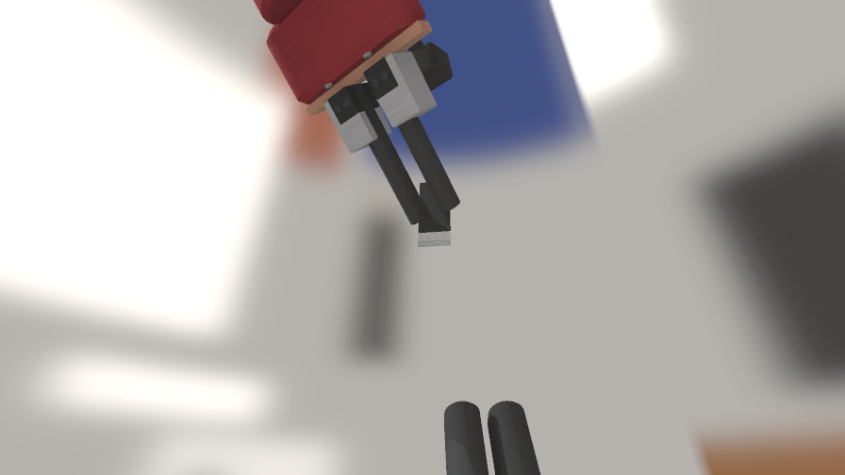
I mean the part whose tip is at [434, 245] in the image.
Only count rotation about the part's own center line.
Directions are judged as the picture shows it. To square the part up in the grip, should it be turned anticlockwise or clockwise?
anticlockwise

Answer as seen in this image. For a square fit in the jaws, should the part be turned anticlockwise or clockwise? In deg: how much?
31 degrees anticlockwise
